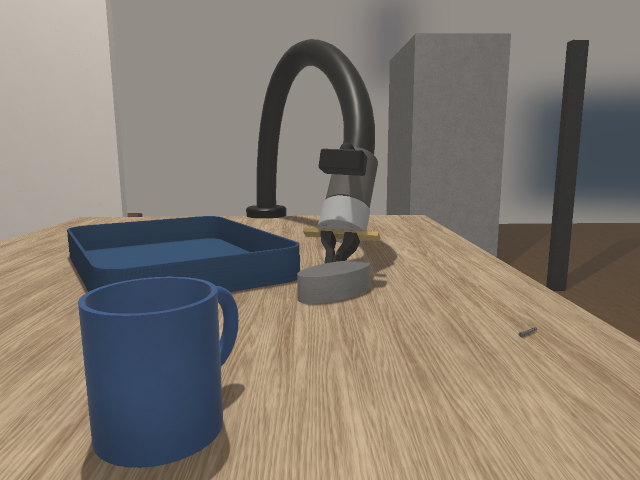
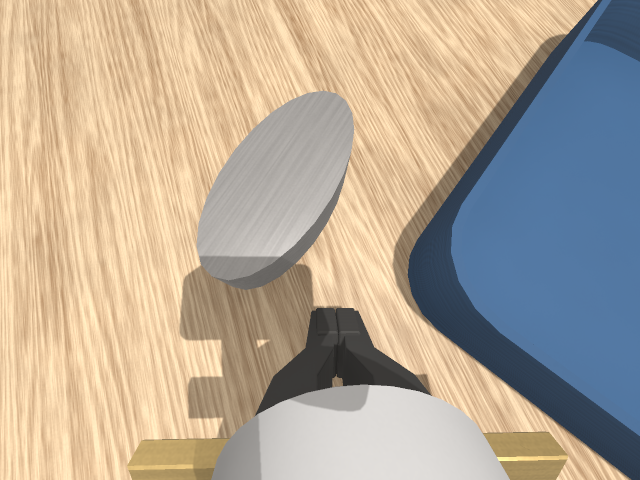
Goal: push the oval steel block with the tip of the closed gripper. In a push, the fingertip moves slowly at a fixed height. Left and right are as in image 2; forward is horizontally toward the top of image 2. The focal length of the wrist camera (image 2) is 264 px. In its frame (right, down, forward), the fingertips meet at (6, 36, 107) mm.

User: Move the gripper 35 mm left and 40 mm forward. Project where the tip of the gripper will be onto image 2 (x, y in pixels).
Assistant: (254, 234)

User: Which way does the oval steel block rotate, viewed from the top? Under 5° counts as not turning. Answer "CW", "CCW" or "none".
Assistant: CW

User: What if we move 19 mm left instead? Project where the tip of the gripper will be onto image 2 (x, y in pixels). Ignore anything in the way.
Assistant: (286, 329)

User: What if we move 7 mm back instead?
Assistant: (334, 347)

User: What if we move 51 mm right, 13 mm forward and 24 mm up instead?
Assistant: (488, 291)
